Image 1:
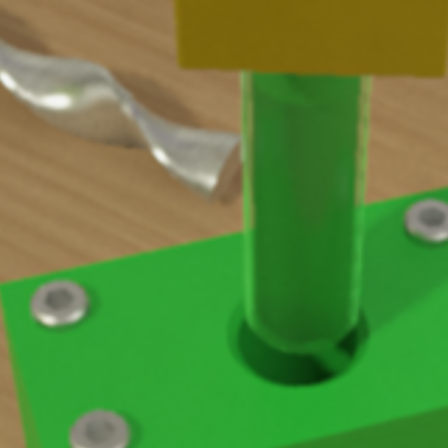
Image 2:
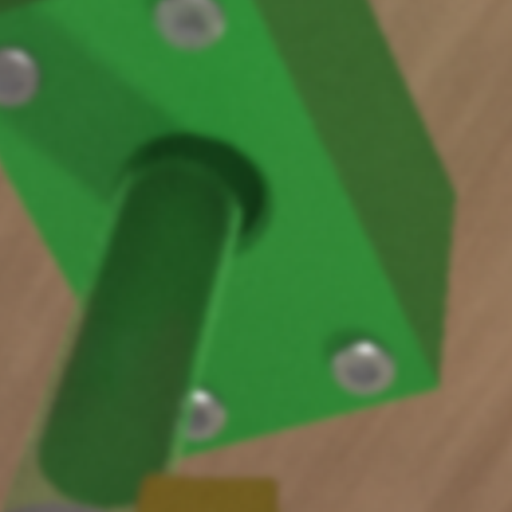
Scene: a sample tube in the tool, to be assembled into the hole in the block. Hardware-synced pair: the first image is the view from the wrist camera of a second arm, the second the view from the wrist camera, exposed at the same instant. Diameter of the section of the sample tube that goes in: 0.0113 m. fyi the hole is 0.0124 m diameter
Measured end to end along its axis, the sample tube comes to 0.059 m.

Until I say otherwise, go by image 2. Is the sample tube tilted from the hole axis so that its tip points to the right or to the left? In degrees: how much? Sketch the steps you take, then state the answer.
Tip at [179, 205]
30 mm back along its center line: [108, 434]
If it were straight, that would be at [108, 434]
The difference has a component of 0.0 px to the right
At about 13.25 px/mm, that's 0.0 / 13.25 = 0.0 mm
Its back end leans asin(0.0 / 30) = 0° that way
So: 0°
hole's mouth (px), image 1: [297, 332]
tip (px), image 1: [301, 314]
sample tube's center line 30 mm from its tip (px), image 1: [305, 92]
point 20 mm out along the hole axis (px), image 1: [300, 193]
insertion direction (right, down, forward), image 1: [-0.03, 0.63, 0.78]
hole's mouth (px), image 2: [194, 198]
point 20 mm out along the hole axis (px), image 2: [152, 340]
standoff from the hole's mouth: 1.5 mm
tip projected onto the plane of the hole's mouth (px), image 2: [182, 195]
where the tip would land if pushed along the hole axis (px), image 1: [301, 324]
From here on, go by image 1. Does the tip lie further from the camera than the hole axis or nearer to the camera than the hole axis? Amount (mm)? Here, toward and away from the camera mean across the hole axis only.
further, 1.1 mm
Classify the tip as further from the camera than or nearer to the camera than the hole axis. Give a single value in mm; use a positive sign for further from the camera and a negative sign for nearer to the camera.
1.1
